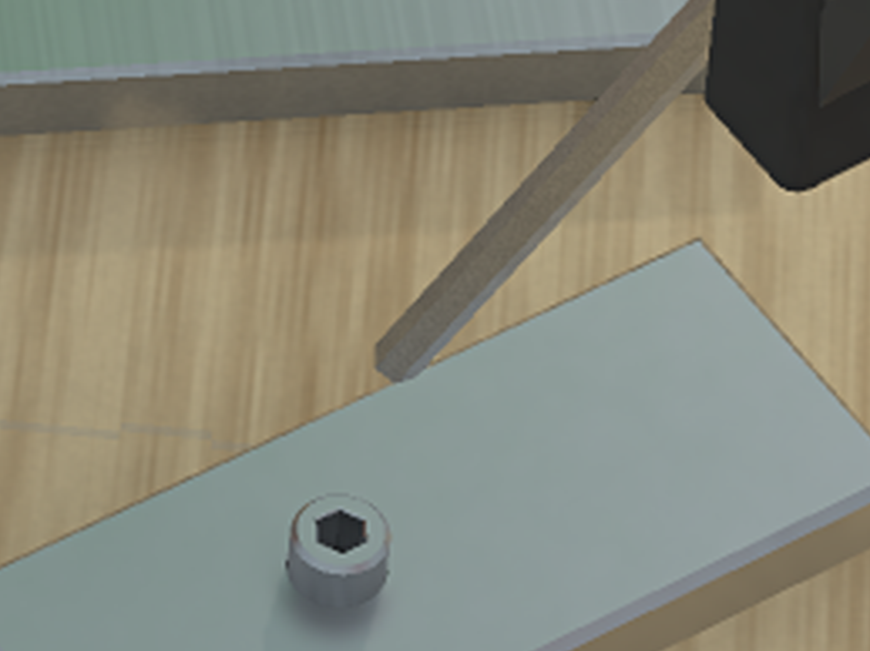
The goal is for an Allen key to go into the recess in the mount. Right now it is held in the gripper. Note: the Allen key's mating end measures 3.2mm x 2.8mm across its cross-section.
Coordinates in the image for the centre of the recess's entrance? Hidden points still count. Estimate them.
(341, 530)
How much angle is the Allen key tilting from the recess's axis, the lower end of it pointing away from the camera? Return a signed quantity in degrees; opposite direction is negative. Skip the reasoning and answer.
5
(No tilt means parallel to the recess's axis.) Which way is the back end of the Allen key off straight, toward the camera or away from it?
Toward the camera, by 5°.
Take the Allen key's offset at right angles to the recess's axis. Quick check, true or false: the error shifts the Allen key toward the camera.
False
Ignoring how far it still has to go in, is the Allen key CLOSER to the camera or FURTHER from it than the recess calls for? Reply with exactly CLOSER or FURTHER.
FURTHER
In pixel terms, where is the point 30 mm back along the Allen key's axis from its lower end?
(622, 114)
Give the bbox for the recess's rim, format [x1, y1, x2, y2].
[316, 510, 365, 551]
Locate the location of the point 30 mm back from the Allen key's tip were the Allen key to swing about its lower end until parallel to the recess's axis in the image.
(433, 37)
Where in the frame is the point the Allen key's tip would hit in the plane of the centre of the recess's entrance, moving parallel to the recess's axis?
(374, 517)
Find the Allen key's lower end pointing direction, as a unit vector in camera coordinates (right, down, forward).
[-0.34, 0.47, 0.82]
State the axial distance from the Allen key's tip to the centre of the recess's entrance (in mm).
15.5 mm
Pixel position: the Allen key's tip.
(393, 363)
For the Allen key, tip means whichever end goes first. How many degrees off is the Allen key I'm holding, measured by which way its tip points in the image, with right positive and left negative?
-22°
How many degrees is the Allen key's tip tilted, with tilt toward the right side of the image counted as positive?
-22°
